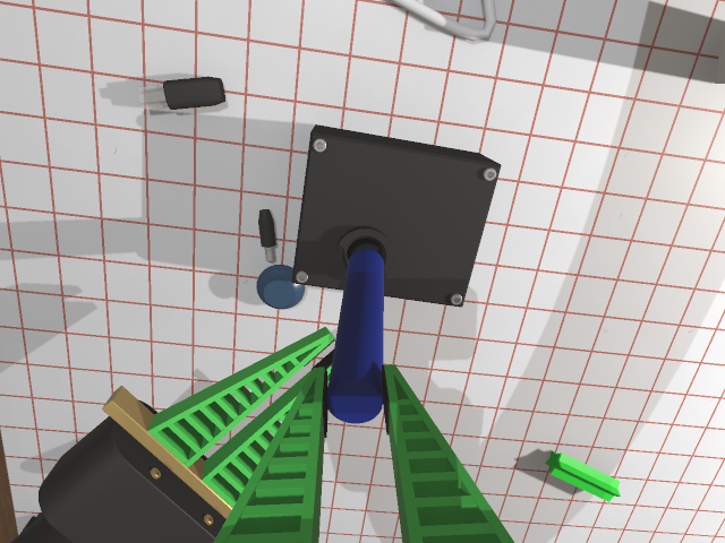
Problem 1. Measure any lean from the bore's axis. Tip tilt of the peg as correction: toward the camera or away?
As correction, the tip should be tilted 5° away from the camera.

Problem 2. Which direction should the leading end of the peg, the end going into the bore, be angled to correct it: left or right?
left

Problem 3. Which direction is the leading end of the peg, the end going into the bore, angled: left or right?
right

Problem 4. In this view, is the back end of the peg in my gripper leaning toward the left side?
Yes

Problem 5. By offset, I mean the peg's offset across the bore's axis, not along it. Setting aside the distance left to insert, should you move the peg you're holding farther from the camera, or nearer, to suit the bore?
Nearer

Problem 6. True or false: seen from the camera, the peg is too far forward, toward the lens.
False
